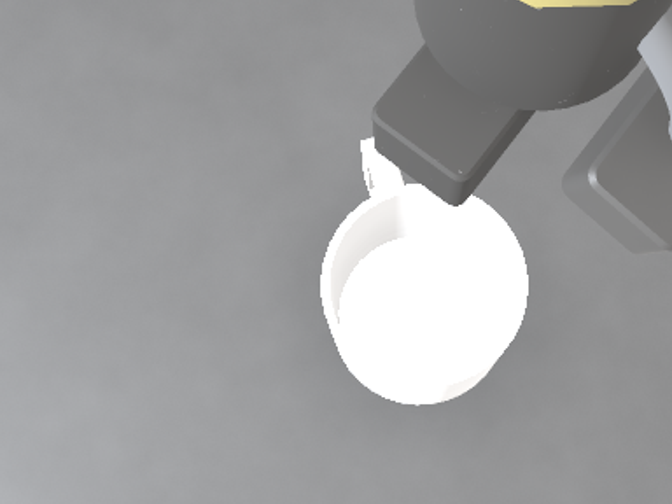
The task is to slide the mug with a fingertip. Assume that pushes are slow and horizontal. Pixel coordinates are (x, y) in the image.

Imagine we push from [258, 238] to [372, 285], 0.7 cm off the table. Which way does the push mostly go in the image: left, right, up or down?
right

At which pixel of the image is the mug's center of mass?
[417, 291]

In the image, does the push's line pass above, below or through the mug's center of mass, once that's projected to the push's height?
Through it

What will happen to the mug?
It slides along with almost no turn.
